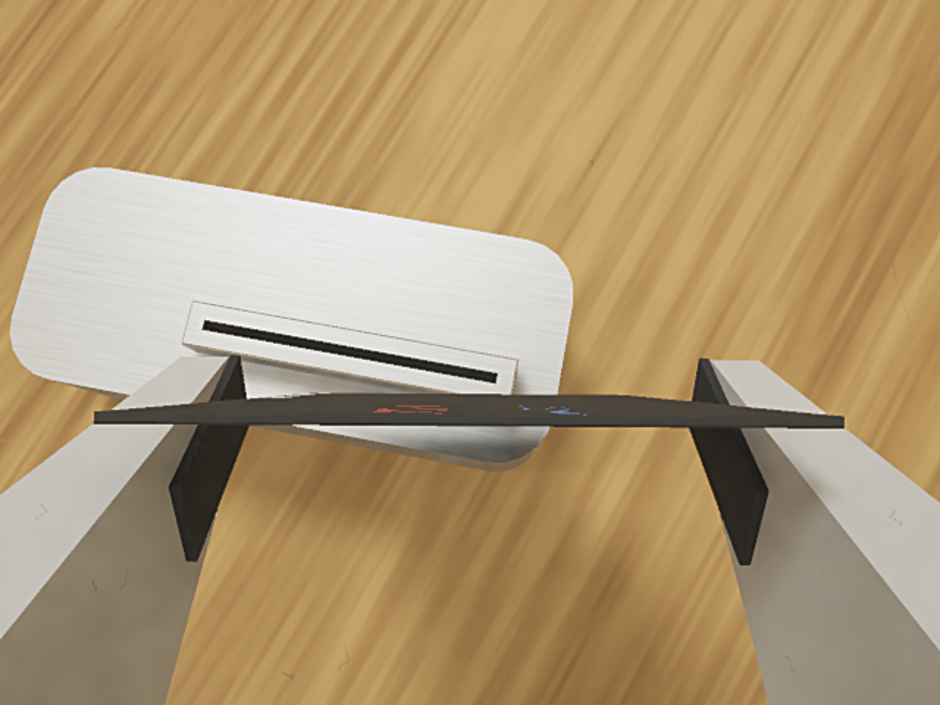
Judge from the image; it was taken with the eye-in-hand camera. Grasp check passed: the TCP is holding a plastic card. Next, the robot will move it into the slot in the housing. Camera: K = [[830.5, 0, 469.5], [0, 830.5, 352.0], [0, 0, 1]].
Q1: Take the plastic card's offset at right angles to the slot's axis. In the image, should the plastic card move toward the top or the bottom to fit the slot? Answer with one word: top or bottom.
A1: top

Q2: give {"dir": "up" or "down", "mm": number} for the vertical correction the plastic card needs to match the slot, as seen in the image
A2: {"dir": "up", "mm": 8.8}

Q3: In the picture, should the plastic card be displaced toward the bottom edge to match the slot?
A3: No

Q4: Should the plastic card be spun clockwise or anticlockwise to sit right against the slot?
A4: clockwise

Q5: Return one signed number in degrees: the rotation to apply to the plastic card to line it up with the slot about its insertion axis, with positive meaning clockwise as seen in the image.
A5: 10

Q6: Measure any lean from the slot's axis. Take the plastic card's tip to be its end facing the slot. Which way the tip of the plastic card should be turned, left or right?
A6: It should be turned to the right.

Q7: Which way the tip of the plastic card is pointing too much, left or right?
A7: It points too much to the left.

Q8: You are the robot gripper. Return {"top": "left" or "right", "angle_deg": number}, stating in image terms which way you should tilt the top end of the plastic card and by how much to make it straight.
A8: {"top": "left", "angle_deg": 2}

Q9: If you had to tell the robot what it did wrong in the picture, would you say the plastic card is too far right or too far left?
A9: I'd say it's too far right.

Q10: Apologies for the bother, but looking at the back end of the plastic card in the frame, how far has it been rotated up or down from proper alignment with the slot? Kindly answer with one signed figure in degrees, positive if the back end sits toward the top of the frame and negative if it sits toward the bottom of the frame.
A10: -9°
